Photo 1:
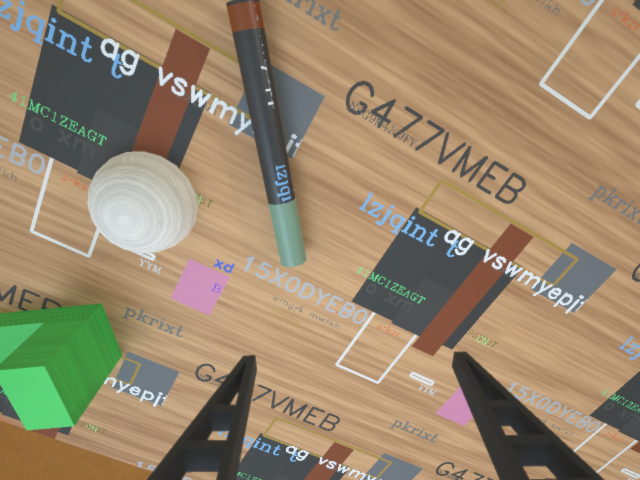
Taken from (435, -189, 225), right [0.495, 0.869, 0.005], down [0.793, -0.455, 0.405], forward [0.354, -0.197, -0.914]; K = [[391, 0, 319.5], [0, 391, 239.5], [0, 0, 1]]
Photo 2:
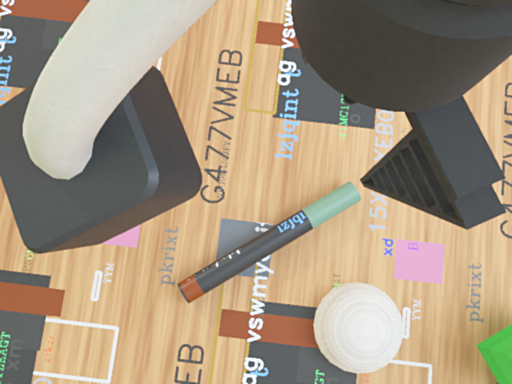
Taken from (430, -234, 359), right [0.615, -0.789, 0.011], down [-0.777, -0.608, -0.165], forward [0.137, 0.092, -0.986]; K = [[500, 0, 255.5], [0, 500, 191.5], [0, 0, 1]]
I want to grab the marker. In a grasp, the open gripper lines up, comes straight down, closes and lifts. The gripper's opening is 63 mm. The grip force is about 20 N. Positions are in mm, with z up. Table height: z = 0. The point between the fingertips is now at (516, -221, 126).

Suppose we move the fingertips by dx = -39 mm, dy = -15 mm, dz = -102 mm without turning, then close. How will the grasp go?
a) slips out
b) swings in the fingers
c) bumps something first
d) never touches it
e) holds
d
